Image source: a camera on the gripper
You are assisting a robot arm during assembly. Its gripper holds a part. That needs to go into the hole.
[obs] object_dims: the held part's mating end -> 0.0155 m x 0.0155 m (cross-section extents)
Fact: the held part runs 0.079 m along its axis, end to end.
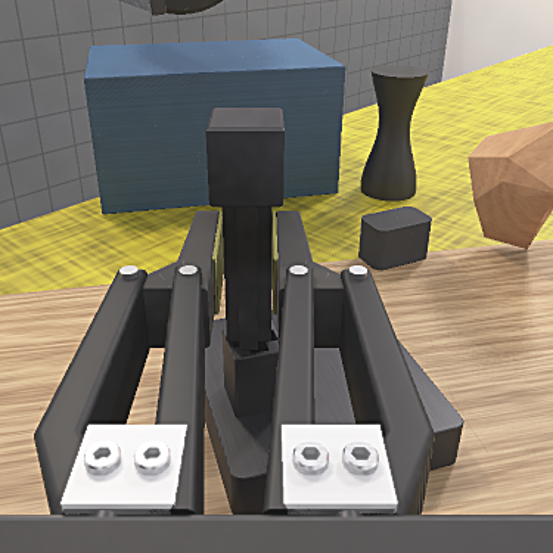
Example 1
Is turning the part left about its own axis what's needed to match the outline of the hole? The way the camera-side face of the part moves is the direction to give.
No
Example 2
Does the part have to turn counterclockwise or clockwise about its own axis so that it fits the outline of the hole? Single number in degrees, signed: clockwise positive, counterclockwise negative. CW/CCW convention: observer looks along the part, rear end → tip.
-16.7
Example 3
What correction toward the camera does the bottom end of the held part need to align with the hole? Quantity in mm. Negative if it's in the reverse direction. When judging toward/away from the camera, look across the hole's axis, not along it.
0.4
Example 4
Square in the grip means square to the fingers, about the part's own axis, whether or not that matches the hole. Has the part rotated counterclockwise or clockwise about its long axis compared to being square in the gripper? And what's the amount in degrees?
0.0°
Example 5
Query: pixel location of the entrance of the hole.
[253, 338]
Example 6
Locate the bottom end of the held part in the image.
[249, 337]
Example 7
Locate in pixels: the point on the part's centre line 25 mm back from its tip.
[248, 276]
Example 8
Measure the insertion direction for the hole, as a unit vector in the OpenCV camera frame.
[0.00, 0.89, 0.46]
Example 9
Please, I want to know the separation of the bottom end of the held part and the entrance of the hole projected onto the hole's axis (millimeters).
0.2 mm
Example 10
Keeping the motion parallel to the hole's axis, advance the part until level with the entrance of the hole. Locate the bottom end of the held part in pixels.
[249, 337]
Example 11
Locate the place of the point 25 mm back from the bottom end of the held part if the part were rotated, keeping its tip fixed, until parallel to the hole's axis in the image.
[248, 276]
